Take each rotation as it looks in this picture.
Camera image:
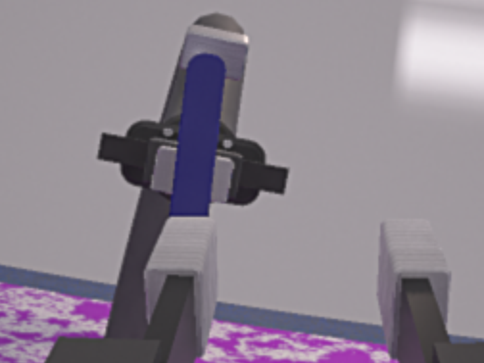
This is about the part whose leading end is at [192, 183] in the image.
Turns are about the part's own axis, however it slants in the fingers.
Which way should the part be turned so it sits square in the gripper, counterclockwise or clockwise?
Clockwise
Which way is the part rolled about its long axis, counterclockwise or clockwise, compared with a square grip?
Counterclockwise
